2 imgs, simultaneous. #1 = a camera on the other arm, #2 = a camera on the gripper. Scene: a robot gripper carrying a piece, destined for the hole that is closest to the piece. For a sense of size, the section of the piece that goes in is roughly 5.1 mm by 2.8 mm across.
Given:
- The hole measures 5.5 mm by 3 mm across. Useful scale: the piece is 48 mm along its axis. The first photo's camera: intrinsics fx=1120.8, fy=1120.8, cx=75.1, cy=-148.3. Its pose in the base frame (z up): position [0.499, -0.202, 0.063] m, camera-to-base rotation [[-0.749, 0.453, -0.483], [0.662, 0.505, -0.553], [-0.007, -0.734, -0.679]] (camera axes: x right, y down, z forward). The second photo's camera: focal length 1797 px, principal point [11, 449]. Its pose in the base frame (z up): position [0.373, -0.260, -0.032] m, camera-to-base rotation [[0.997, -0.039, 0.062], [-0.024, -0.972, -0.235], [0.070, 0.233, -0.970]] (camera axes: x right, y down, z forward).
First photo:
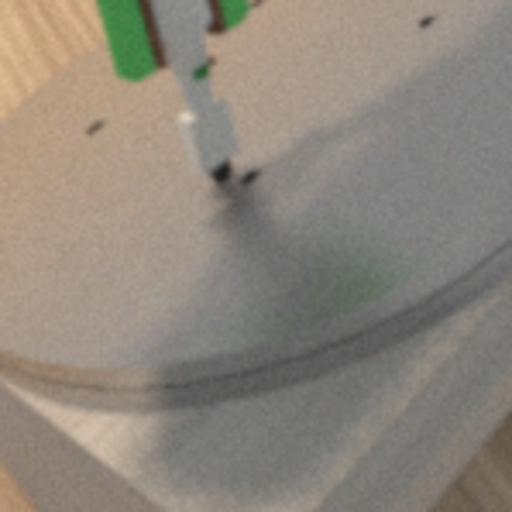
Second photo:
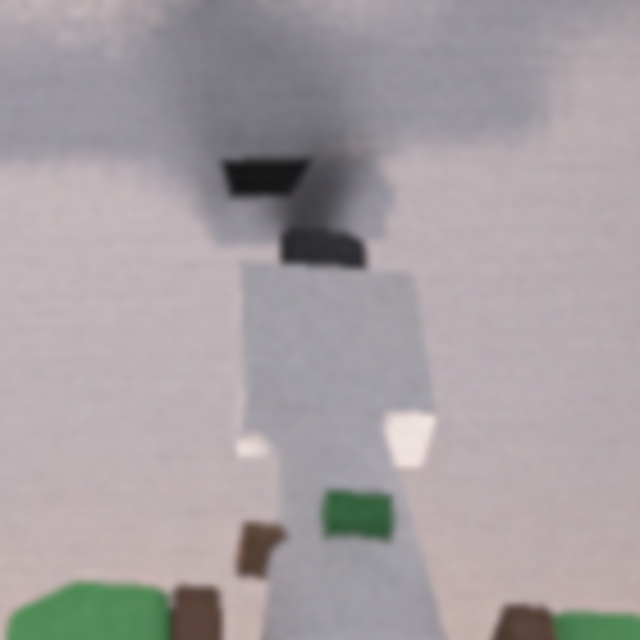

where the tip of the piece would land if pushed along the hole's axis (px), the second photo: [315, 236]
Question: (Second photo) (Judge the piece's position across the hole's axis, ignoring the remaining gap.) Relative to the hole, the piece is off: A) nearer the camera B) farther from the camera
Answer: B
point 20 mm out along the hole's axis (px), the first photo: [211, 92]
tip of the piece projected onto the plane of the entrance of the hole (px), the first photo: [221, 183]
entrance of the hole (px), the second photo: [263, 178]
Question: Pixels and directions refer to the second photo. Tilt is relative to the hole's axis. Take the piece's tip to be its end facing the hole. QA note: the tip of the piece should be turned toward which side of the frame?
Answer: Left
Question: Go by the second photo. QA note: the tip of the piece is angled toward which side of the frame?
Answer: Right
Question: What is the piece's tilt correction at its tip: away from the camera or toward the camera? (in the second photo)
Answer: The tip needs 7° toward the camera.
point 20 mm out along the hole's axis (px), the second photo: [326, 444]
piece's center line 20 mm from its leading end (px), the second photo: [339, 485]
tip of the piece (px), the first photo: [220, 181]
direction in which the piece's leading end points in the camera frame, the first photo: [0.26, 0.94, 0.21]
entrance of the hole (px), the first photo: [249, 177]
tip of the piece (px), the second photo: [316, 240]
